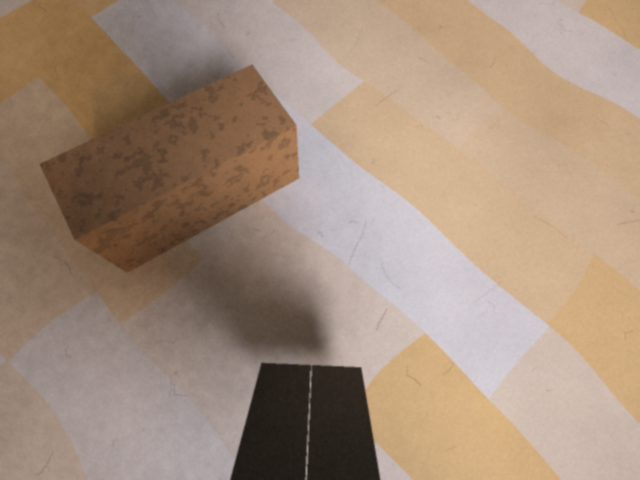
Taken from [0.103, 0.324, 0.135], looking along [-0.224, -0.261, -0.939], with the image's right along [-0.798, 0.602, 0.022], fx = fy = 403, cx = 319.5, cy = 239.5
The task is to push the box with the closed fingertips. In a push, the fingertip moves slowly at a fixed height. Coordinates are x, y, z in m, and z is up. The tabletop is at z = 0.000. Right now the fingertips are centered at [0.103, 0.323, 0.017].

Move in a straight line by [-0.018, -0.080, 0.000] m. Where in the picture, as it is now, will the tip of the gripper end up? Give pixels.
[212, 149]

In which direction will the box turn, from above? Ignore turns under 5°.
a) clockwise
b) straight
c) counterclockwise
c

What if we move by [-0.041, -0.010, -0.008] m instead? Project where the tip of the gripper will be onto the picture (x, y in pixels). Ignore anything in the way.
[393, 278]

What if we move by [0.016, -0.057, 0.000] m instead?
[155, 258]

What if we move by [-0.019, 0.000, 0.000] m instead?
[365, 340]
